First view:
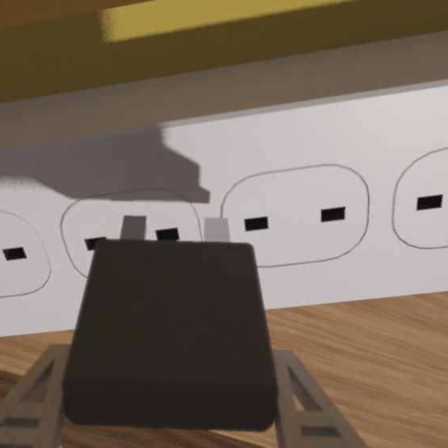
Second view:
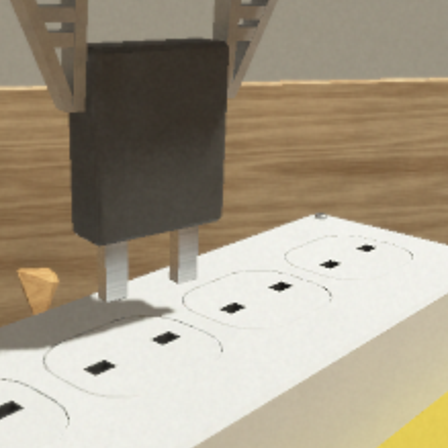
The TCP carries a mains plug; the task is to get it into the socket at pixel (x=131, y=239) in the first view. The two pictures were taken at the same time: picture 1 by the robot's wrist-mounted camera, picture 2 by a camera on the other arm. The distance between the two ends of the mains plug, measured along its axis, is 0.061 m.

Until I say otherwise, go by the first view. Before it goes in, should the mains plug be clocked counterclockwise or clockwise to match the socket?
counterclockwise

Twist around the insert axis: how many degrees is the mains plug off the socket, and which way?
10.5°, clockwise

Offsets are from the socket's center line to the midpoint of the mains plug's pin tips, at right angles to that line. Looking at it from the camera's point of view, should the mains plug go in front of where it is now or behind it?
behind

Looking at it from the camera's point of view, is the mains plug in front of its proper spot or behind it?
front

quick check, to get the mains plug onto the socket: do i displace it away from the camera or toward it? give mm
away from the camera, 13.9 mm

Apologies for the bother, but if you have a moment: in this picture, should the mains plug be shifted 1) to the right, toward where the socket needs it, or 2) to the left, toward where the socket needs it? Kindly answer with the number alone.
2

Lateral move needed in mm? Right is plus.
-12.1 mm

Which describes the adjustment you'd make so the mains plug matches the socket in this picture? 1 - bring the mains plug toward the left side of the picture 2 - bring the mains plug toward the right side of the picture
1
